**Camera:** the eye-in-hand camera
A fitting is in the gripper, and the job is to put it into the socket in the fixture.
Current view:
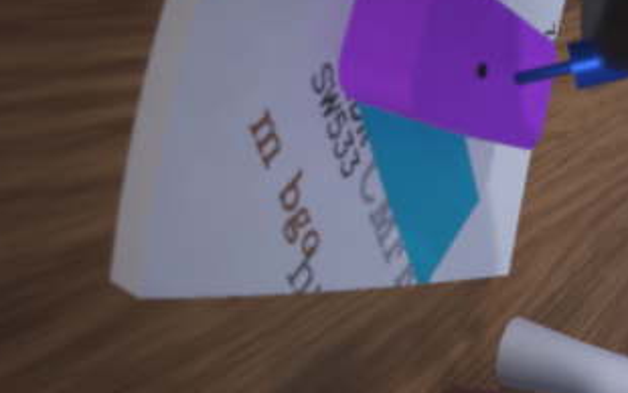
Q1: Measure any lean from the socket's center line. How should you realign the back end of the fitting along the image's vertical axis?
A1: Tilt it down
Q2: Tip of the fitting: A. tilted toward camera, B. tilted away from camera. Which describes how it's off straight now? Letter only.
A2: A
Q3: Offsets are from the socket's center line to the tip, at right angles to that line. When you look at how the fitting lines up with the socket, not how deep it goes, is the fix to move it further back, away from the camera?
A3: Yes
